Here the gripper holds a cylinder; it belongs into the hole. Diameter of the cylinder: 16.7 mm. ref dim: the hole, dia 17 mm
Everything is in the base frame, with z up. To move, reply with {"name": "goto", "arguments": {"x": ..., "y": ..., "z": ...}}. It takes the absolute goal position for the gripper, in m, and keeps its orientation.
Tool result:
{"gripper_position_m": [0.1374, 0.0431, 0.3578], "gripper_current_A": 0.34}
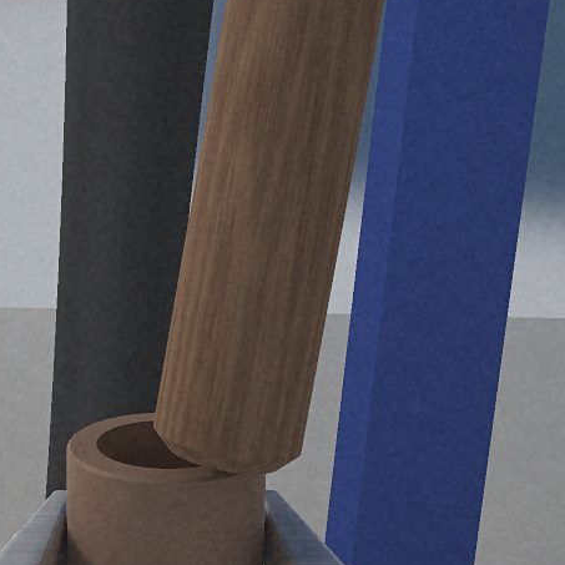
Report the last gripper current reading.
0.34 A
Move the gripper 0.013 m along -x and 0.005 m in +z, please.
{"name": "goto", "arguments": {"x": 0.1244, "y": 0.0431, "z": 0.3628}}
